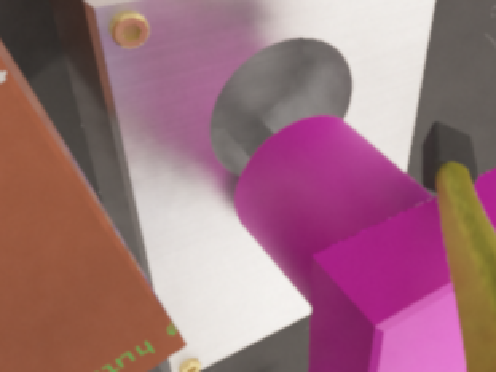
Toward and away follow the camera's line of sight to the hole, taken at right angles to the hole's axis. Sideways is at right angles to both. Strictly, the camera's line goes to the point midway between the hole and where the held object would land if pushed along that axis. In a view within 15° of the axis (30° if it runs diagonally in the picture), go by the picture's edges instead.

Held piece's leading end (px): (298, 176)
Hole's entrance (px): (286, 112)
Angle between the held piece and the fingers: 43.8°
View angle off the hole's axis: 45.6°
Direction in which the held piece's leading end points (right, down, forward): [-0.63, -0.56, 0.54]
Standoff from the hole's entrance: 1.5 mm
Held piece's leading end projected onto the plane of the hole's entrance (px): (295, 173)
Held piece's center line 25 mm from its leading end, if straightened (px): (360, 243)

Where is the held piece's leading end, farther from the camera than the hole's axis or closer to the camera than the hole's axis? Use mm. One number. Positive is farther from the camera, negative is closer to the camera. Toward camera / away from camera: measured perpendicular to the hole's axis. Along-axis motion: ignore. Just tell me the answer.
16.8

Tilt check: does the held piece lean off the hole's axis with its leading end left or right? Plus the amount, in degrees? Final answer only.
1.5° left

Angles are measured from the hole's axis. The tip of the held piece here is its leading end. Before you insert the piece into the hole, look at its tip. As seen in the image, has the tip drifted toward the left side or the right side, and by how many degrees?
The left side, 1.5 degrees

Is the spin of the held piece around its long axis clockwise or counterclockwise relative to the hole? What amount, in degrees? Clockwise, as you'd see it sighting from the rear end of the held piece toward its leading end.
0.4° clockwise

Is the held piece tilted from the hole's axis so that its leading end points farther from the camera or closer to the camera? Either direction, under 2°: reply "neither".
neither
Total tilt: 1.6°
